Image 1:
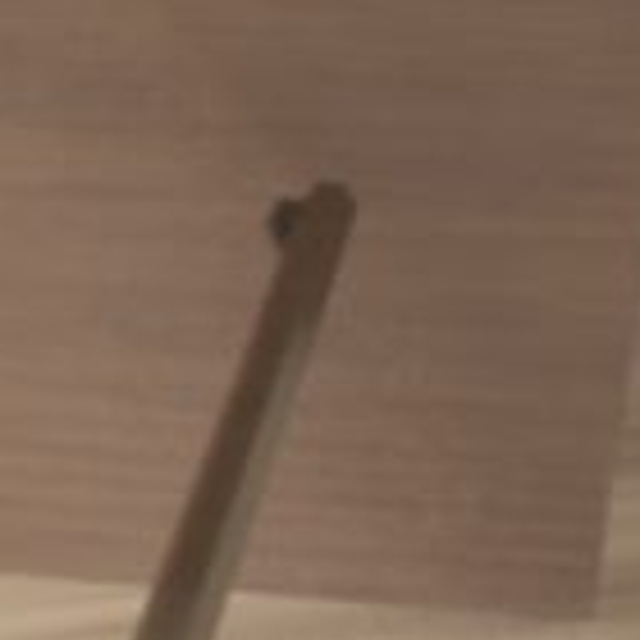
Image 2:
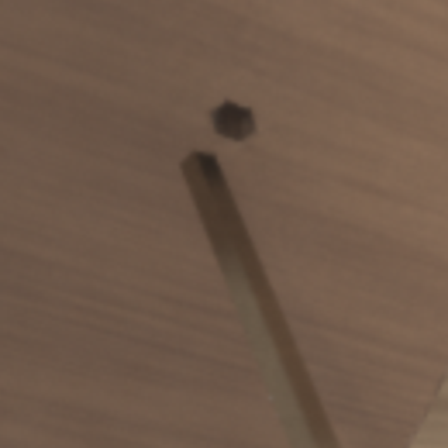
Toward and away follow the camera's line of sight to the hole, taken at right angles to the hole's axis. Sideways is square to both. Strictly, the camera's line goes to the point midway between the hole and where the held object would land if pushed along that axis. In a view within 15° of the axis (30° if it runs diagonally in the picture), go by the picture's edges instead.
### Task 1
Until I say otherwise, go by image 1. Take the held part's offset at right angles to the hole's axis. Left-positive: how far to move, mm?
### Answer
2.1 mm
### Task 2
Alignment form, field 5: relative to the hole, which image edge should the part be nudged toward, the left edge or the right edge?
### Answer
Left edge
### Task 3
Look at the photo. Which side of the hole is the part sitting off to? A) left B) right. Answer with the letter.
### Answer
B
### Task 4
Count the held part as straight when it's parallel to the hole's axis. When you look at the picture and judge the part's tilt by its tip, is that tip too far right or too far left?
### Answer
The tip is too far right.
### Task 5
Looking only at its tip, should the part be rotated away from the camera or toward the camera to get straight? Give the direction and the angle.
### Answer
Away from the camera, 5°
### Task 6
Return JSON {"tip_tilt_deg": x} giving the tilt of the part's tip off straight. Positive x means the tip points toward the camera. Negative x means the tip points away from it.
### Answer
{"tip_tilt_deg": 5}
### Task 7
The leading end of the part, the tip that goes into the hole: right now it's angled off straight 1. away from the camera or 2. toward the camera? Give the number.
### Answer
2
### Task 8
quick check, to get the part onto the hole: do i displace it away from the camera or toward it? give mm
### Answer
away from the camera, 2.5 mm
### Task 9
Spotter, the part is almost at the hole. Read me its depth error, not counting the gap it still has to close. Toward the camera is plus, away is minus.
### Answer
+2.5 mm
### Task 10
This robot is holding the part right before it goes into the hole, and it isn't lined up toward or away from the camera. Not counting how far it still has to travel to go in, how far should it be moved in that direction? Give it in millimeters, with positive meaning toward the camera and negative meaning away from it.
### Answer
-2.5 mm
